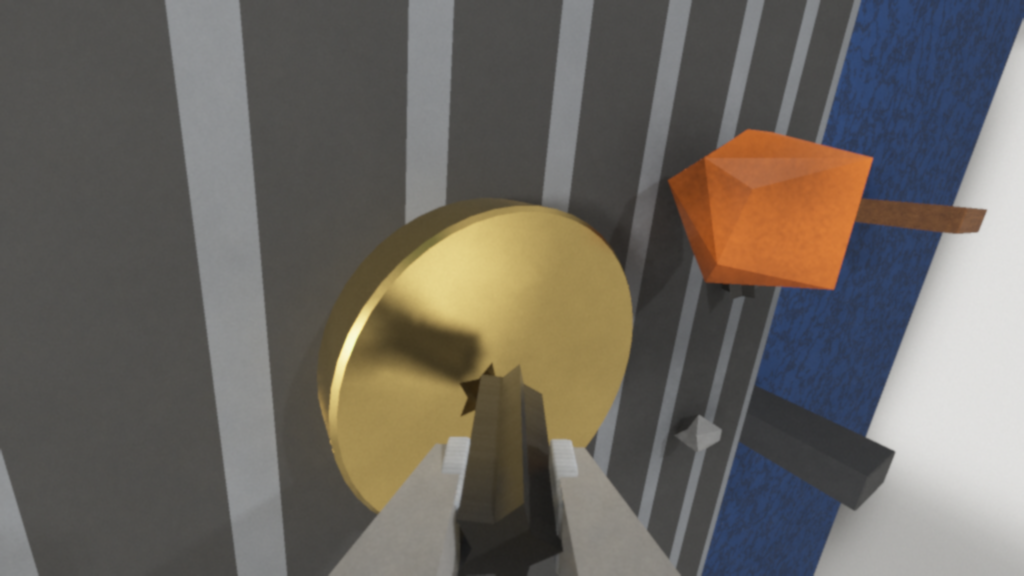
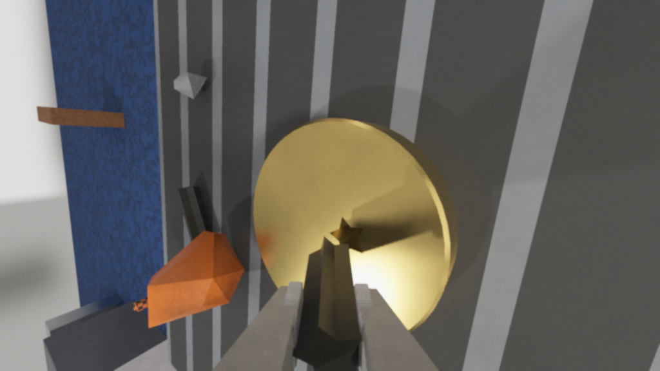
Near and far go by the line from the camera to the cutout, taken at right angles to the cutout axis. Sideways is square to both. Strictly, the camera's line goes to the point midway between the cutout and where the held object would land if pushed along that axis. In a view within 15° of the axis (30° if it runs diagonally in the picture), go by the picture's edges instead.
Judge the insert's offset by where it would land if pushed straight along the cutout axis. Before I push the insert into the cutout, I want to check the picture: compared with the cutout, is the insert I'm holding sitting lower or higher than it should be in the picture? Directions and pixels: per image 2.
lower
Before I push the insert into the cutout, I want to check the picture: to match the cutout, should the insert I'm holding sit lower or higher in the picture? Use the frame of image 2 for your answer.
higher
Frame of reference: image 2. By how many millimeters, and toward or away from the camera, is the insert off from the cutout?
5.4 mm away from the camera.
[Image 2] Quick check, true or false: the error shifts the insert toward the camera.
False
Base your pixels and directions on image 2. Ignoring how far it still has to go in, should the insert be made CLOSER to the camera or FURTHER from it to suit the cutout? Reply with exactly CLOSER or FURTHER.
CLOSER
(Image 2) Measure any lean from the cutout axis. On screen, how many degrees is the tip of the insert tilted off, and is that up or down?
24°, up
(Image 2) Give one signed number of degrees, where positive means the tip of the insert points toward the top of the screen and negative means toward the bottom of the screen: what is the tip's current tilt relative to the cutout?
24
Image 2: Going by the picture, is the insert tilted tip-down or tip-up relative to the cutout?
tip-up
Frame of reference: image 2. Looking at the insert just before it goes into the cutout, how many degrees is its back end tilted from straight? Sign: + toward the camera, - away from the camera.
+24°
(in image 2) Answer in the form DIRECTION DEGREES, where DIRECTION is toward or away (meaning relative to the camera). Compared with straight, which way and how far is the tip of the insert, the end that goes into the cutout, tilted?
away 24
